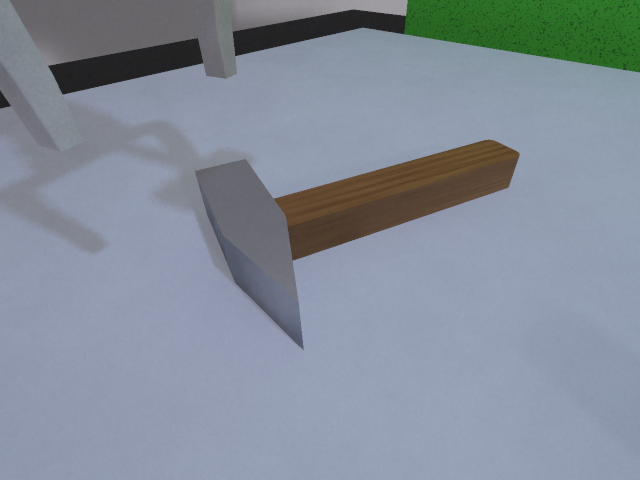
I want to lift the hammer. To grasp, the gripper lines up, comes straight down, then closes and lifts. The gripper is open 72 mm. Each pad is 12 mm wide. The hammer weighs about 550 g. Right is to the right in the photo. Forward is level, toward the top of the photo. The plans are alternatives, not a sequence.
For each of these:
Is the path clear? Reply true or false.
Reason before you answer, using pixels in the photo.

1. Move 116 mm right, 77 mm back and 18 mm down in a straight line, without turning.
Path of the gripper's tip: (156, 102) to (521, 259)
Height above the table: 72 mm to 54 mm
Nothing is in the way.
Answer: true

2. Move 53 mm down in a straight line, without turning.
Path of the gripper's tip: (156, 102) to (190, 212)
Height above the table: 72 mm to 19 mm
After 44 mm, a finger hits the hammer at (245, 159).
Answer: false

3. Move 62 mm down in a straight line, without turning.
Path of the gripper's tip: (156, 102) to (195, 227)
Height above the table: 72 mm to 10 mm
After 44 mm, a finger hits the hammer at (245, 159).
Answer: false

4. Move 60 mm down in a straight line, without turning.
Path of the gripper's tip: (156, 102) to (194, 223)
Height above the table: 72 mm to 12 mm
After 45 mm, a finger hits the hammer at (245, 159).
Answer: false
